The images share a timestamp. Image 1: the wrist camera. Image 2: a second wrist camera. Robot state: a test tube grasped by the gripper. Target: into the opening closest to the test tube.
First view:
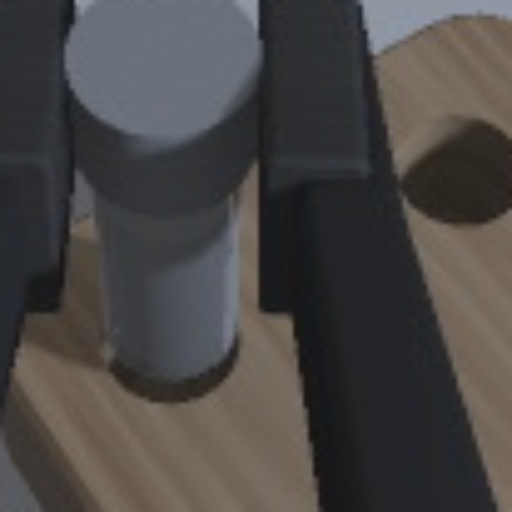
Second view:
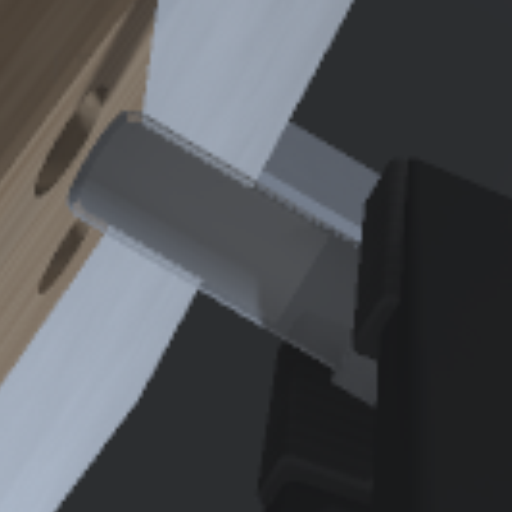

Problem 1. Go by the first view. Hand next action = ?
It's lined up and straight, so guide it straight in.

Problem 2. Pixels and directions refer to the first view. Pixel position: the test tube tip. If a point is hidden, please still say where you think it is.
[170, 324]

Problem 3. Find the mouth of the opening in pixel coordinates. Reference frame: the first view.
[170, 339]

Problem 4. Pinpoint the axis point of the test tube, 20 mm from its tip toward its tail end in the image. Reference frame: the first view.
[167, 210]

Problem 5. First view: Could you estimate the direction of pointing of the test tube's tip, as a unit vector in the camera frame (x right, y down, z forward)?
[-0.01, 0.60, 0.80]

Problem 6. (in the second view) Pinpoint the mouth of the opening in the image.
[71, 141]

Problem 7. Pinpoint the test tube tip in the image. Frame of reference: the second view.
[97, 157]

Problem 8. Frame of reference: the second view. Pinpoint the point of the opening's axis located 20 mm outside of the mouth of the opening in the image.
[247, 245]

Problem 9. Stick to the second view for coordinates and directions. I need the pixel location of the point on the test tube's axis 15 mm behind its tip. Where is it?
[229, 236]

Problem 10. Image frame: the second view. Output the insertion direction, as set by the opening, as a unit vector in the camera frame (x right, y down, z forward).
[-0.86, -0.51, -0.05]

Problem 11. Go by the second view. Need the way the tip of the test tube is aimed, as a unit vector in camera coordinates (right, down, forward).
[-0.85, -0.52, -0.06]

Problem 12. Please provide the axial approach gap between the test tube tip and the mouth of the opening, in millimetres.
3.0 mm

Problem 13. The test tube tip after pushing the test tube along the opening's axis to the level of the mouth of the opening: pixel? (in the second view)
[70, 141]

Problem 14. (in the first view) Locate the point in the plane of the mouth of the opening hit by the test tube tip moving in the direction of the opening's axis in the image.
[171, 340]

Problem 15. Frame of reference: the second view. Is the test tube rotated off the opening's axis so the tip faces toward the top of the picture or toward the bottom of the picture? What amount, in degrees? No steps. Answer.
0°

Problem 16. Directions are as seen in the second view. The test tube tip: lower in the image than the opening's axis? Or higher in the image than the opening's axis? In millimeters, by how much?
0.0 mm
